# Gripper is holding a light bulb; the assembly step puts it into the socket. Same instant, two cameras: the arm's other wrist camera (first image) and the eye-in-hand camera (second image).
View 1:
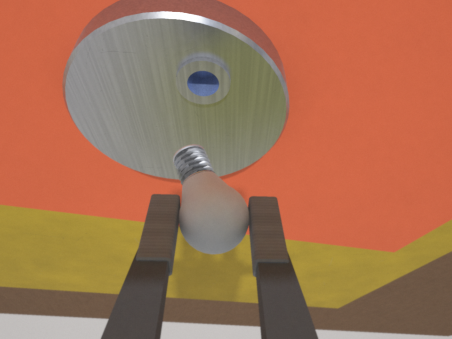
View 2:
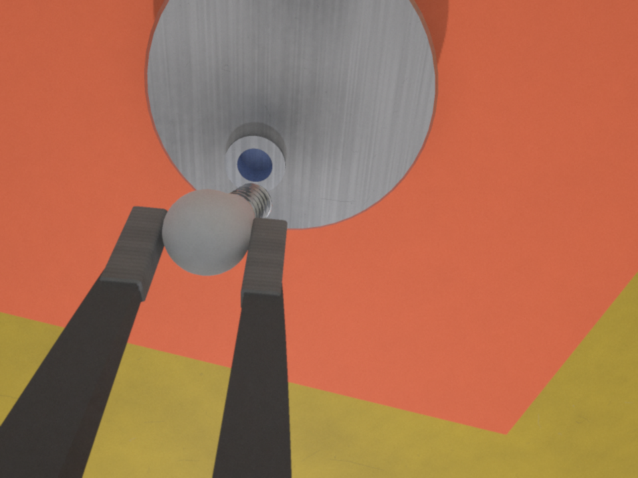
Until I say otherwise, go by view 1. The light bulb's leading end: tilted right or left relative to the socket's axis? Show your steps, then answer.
Leading end at x=188, y=154
30 mm back along its center line: x=219, y=230
If it were straight, that would be at x=181, y=234
The difference has a component of 37.5 px right
At about 3.36 px/mm, that's 37.5 / 3.36 = 11.2 mm
Its tail end leans asin(11.2 / 30) = 22° that way, so its leading end points left
=> Left
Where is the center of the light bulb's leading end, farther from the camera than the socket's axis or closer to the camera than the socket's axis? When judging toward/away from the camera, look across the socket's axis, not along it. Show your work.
View 1: leading end at x=188, y=154, socket at x=203, y=84
View 2: leading end at x=255, y=201, socket at x=254, y=165
Let g be the gap along the axis, d the offset away from view 1's camera, and s the offset to the right in view 1
s ≈ -3.4 mm
In view 1 it looks 24.2 mm out along the axis: 0.64 g + 0.77 d + 0.01 s = 24.2
In view 2 it looks 10.1 mm out along the axis: 0.36 g - 0.92 d + 0.13 s = 10.1
Solving: g = 35.1 mm, d = 2.3 mm
=> Farther
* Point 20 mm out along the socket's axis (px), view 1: x=200, y=119
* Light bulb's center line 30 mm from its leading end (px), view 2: x=197, y=239
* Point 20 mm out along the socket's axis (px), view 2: x=248, y=186
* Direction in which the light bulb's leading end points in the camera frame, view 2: [0.34, -0.37, 0.86]
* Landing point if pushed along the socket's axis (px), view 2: x=265, y=161
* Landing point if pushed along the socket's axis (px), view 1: x=194, y=87
